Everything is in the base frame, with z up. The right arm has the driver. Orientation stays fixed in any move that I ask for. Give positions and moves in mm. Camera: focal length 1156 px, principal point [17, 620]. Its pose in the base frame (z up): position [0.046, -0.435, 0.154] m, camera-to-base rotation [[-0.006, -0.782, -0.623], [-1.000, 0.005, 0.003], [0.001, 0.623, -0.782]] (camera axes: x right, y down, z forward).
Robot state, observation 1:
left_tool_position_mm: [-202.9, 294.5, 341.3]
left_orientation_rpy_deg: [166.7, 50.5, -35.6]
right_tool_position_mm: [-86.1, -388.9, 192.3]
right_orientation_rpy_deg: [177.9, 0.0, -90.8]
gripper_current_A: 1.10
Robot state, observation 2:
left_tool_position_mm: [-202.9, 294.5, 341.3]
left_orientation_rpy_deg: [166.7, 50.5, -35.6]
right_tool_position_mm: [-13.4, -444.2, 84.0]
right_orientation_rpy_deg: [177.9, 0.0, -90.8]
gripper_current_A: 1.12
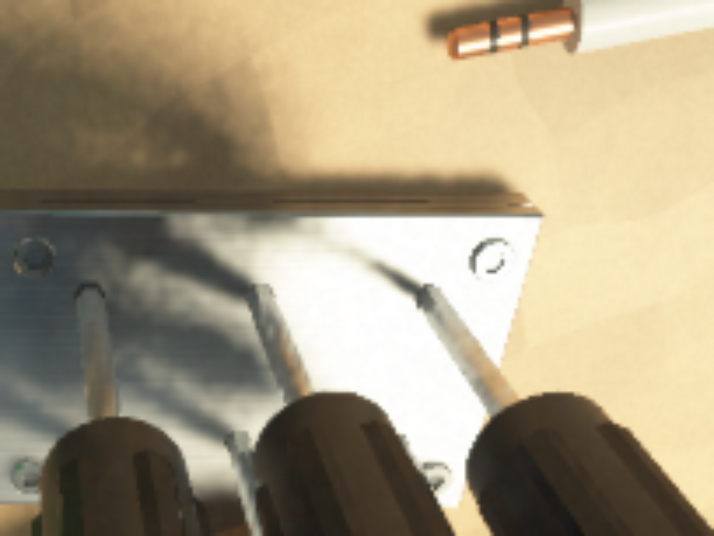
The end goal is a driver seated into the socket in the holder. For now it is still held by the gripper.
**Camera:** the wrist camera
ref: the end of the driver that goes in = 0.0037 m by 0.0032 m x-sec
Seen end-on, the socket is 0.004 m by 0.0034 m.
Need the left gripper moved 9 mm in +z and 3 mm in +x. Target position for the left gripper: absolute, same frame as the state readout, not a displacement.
[-199.9, 294.5, 350.3]
